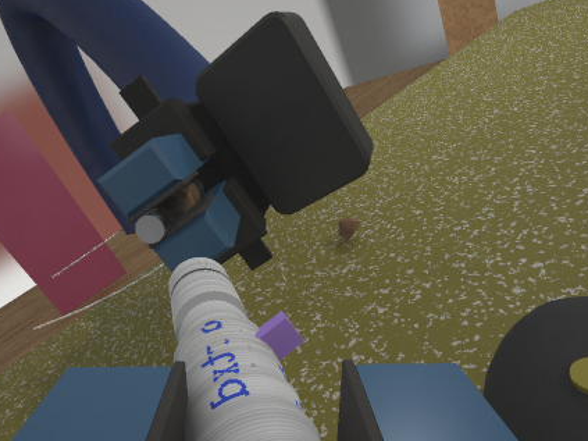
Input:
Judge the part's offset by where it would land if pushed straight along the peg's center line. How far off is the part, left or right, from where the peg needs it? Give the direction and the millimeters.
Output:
12 mm right

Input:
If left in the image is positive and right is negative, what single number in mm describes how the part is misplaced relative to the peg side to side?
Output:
-12 mm

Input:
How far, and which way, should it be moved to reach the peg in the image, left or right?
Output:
12 mm left

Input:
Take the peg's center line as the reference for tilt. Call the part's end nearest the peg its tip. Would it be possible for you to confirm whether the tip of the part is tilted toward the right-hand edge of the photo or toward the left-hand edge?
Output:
It is tilted toward the left-hand edge.

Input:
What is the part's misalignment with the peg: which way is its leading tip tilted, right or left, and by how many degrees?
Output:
Left, 15 degrees

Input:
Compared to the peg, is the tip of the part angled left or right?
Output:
Left.

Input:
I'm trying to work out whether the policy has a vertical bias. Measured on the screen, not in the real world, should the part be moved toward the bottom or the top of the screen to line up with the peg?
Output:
Top

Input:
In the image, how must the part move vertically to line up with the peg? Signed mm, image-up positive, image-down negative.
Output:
+12 mm

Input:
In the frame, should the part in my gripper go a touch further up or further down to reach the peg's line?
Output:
up
